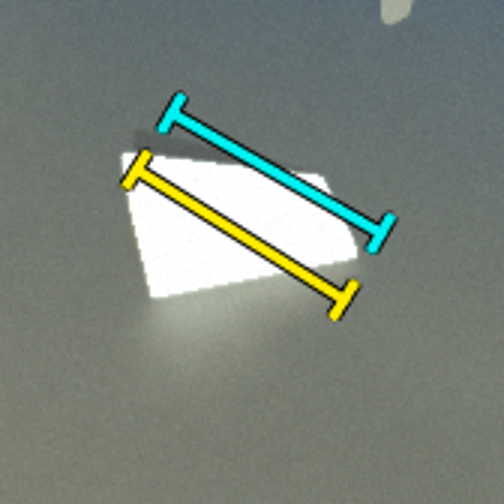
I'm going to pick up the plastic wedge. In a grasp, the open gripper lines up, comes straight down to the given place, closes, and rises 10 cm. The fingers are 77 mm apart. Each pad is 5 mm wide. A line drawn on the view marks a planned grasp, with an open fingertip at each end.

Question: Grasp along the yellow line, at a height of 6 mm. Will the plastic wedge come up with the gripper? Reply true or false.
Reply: true
